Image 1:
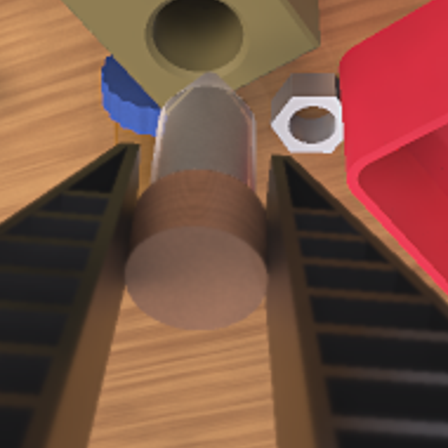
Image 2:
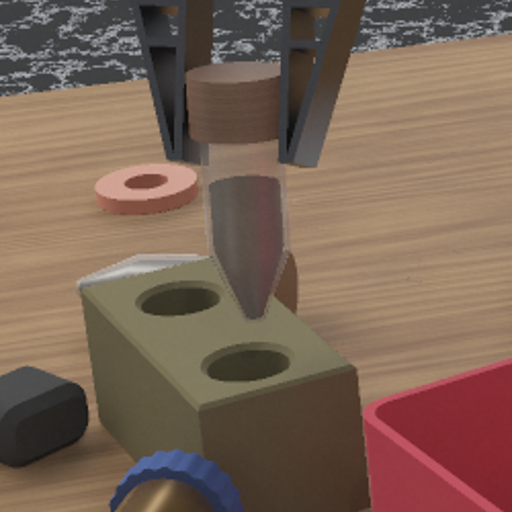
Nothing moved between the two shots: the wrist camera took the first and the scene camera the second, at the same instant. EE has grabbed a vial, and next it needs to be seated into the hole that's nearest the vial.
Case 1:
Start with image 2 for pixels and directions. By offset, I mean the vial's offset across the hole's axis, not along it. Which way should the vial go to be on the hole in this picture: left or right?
left
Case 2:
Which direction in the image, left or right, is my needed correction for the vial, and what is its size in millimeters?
Left, 2.5 mm
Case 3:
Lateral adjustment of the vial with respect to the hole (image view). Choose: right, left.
Left
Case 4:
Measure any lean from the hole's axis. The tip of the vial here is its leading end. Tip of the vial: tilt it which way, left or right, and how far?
2° to the right
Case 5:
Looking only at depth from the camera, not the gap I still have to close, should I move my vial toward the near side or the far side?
Toward the far side.
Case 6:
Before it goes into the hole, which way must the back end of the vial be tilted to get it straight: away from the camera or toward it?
The back end must be tilted 6° toward the camera.
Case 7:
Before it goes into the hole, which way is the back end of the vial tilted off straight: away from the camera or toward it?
The back end is tilted 6° away from the camera.
